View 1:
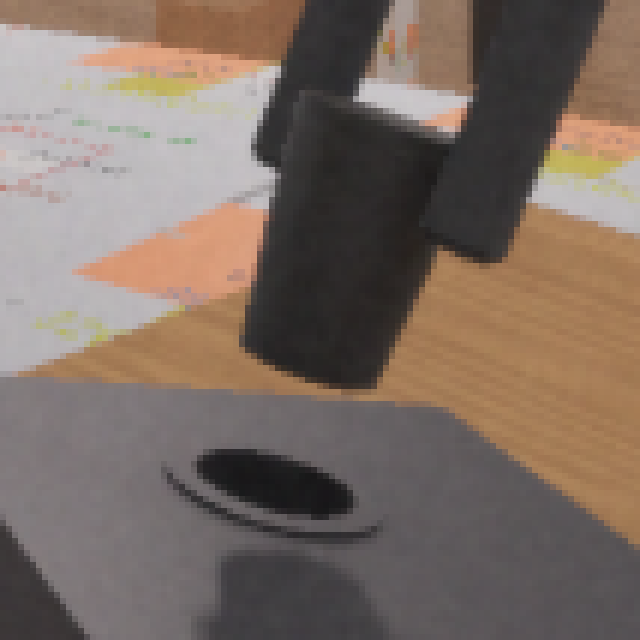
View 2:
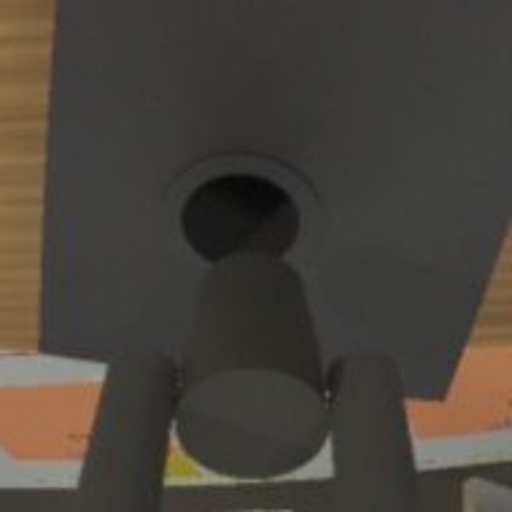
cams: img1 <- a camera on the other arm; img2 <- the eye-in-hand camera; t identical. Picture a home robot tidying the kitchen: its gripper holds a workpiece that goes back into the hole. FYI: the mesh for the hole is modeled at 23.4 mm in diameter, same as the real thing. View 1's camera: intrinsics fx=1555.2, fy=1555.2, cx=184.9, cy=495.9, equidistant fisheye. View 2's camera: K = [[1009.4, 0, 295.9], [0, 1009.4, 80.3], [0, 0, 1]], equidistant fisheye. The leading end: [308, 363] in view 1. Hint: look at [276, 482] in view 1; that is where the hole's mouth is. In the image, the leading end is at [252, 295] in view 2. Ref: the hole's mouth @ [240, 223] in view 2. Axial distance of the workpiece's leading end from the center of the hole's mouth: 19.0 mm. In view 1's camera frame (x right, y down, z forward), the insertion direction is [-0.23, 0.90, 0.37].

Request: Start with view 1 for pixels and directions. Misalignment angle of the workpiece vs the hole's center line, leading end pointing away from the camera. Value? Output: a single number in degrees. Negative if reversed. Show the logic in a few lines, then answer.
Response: If it were straight, the workpiece would be seen about 74° from end-on
It's seen about 76° from end-on
Its tail end leans 76 - 74 = 2° farther from the camera, so its leading end points closer to the camera
Answer: -2
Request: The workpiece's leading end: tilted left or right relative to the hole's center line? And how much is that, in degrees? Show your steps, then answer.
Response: Leading end at [308, 363]
30 mm back along its center line: [378, 151]
If it were straight, that would be at [365, 148]
The difference has a component of 13.4 px right
At about 7.72 px/mm, that's 13.4 / 7.72 = 1.7 mm
Its tail end leans asin(1.7 / 30) = 3° that way, so its leading end points left
Answer: 3 degrees left
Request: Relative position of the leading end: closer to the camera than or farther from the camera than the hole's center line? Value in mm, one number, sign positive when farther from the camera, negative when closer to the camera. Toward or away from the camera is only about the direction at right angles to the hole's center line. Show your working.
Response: View 1: leading end at [308, 363], hole at [276, 482]
View 2: leading end at [252, 295], hole at [240, 223]
Let g be the gap along the axis, d the offset away from view 1's camera, and s the offset to the right in view 1
s ≈ -0.1 mm
In view 1 it looks 16.5 mm out along the axis: 0.94 g + 0.35 d = 16.5
In view 2 it looks 2.8 mm across the axis (right is positive): -0.77 d + 0.64 s = 2.8
Solving: g = 18.9 mm, d = -3.7 mm
Answer: -3.7
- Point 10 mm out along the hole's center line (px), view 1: [294, 416]
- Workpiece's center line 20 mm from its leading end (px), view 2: [251, 366]
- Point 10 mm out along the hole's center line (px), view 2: [238, 254]
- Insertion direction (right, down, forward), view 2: [-0.02, -0.47, 0.88]
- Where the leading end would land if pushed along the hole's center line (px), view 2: [253, 233]
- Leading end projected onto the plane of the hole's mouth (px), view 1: [273, 491]
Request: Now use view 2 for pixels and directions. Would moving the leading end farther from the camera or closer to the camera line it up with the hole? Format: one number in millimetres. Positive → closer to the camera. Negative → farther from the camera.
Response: +2.5
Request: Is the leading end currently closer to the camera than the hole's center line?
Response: No
